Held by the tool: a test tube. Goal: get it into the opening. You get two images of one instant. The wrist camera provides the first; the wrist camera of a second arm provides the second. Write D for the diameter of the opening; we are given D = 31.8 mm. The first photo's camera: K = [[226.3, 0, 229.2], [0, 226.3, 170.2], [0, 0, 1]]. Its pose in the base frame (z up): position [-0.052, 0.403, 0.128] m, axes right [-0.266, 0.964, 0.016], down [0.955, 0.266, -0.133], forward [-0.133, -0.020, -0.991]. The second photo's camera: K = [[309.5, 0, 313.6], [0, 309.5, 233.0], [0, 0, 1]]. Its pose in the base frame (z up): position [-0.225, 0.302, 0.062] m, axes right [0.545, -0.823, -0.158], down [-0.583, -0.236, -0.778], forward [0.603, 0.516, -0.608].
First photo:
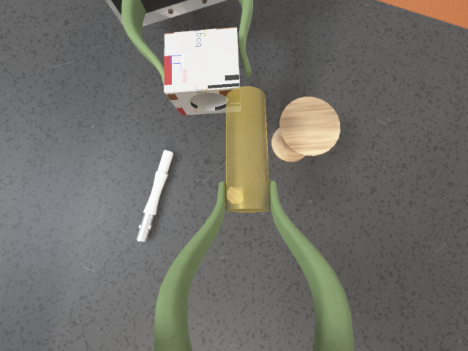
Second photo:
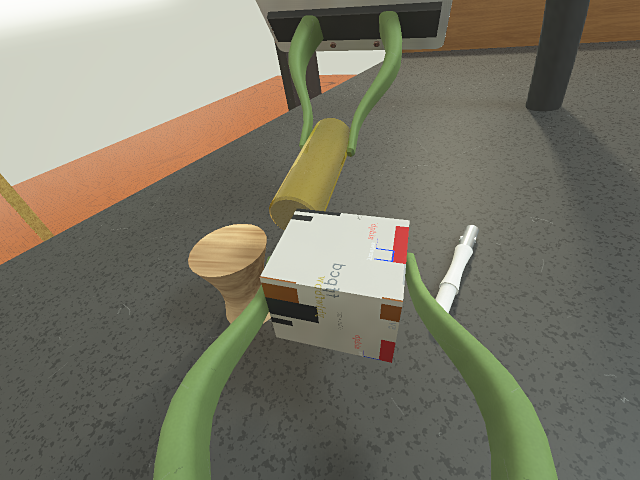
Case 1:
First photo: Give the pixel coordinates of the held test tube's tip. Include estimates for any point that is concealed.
(245, 97)

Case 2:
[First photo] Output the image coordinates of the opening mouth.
(209, 102)

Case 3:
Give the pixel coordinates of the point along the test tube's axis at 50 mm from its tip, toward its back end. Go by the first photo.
(246, 162)

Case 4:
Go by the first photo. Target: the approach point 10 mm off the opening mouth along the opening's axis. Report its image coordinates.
(209, 114)

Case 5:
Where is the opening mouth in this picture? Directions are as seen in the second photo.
(345, 243)

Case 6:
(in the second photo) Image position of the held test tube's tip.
(293, 218)

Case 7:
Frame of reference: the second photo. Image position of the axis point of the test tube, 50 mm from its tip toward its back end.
(319, 163)

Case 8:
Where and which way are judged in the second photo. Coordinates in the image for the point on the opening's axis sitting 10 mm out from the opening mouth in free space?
(349, 231)

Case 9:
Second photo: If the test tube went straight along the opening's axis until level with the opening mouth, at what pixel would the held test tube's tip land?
(291, 221)

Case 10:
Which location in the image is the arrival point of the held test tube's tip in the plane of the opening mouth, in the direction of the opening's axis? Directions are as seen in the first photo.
(245, 93)

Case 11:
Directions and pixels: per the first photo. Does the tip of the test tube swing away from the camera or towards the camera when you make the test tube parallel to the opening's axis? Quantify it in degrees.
towards, 6.3°

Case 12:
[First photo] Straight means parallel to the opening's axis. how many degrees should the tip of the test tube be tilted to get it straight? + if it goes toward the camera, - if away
+6.3°

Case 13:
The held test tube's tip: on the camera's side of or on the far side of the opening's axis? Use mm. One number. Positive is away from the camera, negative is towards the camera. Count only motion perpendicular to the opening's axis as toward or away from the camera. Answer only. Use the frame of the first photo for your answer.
-12.7

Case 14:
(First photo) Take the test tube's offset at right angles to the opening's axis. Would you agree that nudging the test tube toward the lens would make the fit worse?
Yes

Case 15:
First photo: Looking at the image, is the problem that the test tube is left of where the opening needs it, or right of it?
It's right of it.

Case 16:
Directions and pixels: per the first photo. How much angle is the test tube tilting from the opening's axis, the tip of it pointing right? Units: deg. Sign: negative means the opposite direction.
1.9

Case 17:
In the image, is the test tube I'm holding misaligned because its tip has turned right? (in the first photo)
Yes
